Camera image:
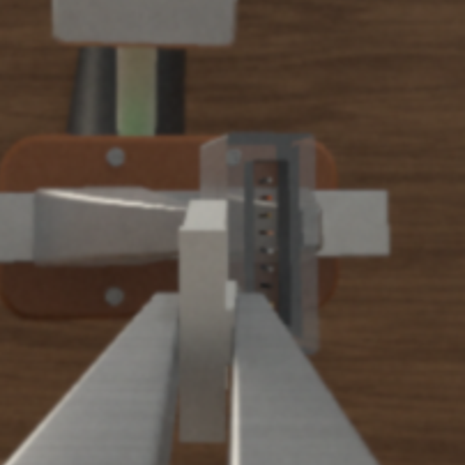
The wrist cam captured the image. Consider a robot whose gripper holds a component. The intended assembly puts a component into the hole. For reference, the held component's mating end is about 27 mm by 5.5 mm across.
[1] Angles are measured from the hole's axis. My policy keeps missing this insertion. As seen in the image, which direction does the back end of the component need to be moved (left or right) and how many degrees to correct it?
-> Right, 11.5 degrees

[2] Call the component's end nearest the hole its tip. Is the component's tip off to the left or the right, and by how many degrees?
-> The right, 11.5°

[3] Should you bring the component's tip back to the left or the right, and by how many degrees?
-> The left, 11.5°

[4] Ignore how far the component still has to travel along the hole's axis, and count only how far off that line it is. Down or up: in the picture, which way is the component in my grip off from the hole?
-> down

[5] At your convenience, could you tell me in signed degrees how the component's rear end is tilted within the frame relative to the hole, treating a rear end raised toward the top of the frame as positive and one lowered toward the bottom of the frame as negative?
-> -13.4°

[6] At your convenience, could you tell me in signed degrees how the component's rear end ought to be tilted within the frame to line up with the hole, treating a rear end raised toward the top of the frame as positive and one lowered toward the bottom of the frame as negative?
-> +13.4°

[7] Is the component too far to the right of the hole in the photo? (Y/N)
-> N
